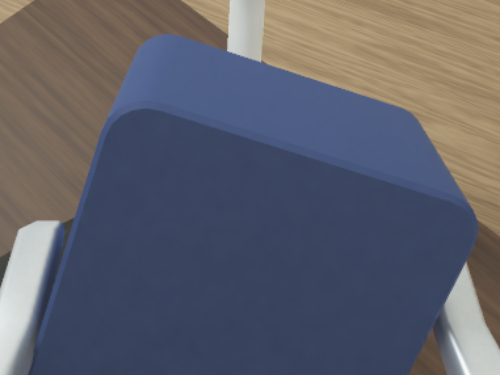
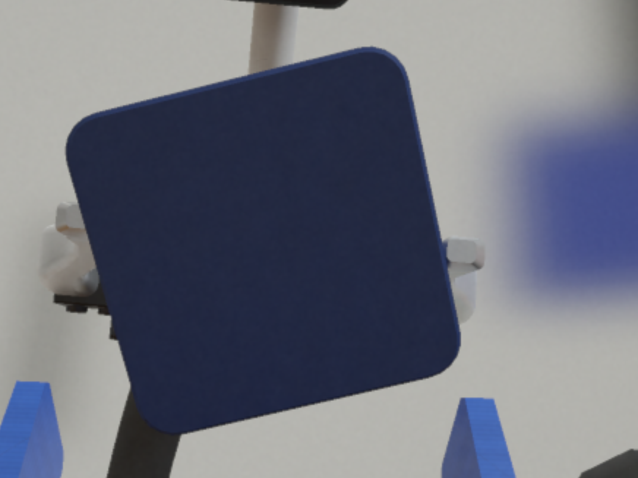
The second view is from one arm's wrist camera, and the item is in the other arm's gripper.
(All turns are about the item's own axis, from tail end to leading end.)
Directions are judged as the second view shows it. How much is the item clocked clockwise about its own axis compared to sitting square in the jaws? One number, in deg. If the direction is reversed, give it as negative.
-19

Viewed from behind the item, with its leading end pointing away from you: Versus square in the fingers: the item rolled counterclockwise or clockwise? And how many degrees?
Clockwise, 19°

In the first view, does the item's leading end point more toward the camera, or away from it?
Away

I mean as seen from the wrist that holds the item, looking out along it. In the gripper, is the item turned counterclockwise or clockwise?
Clockwise

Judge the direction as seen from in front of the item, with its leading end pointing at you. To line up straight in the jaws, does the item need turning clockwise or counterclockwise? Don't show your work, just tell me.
Clockwise
